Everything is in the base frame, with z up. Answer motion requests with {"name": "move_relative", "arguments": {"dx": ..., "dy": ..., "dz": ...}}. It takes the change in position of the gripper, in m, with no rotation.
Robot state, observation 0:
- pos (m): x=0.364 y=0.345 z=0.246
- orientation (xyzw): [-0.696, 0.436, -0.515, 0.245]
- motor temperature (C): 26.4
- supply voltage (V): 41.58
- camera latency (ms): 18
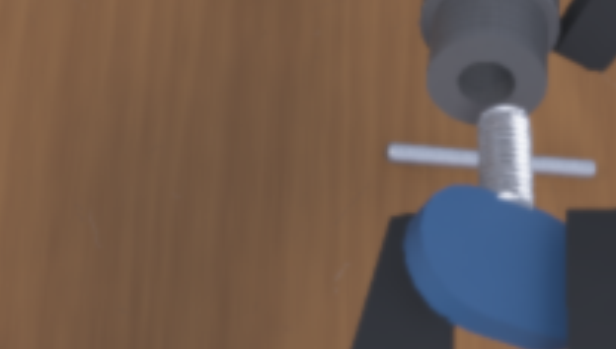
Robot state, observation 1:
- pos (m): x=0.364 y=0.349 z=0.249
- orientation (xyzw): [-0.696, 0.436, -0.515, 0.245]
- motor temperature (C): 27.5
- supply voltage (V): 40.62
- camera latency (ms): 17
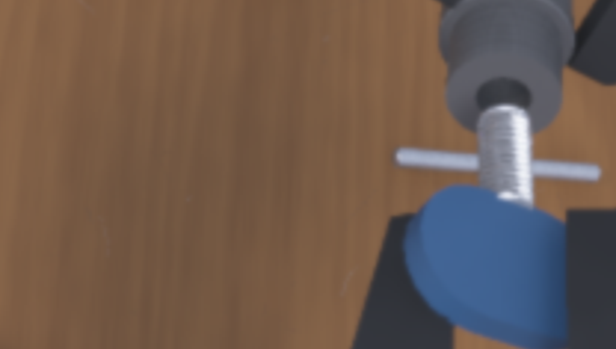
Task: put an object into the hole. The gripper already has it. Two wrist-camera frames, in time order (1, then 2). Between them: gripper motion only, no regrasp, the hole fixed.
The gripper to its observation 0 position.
{"name": "move_relative", "arguments": {"dx": 0.000, "dy": -0.004, "dz": -0.003}}
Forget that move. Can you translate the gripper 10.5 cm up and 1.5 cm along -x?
{"name": "move_relative", "arguments": {"dx": -0.015, "dy": 0.000, "dz": 0.105}}
